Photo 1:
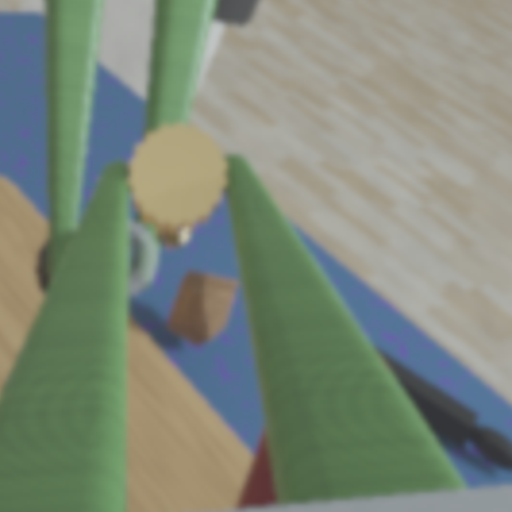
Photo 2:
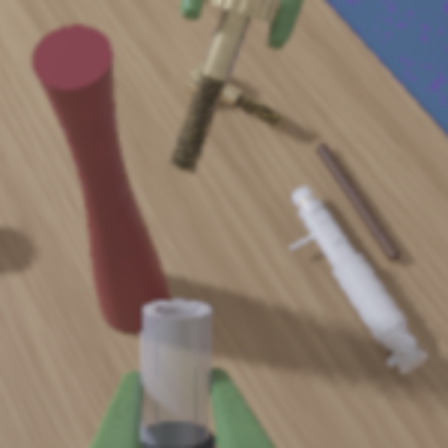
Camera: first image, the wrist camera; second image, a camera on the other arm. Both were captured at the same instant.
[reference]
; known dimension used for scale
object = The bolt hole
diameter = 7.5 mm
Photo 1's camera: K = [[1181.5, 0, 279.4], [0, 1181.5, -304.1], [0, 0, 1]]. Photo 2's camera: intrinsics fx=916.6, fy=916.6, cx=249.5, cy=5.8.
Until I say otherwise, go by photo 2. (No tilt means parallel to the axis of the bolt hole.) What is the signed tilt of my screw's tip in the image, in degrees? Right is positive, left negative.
-18.8°
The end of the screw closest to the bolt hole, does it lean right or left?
It leans left.
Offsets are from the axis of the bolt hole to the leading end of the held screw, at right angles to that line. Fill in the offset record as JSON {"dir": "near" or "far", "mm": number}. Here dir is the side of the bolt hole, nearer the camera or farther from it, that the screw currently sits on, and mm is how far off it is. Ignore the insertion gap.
{"dir": "near", "mm": 3}
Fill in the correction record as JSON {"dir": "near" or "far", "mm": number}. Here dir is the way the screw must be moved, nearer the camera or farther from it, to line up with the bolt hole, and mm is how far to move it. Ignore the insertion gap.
{"dir": "far", "mm": 3}
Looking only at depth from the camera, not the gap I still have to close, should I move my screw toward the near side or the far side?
Toward the far side.
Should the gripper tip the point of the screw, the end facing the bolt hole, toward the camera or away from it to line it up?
Toward the camera
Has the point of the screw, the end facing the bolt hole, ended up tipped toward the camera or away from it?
Away from it
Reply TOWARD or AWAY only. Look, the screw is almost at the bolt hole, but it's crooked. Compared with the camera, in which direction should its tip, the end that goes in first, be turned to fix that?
TOWARD
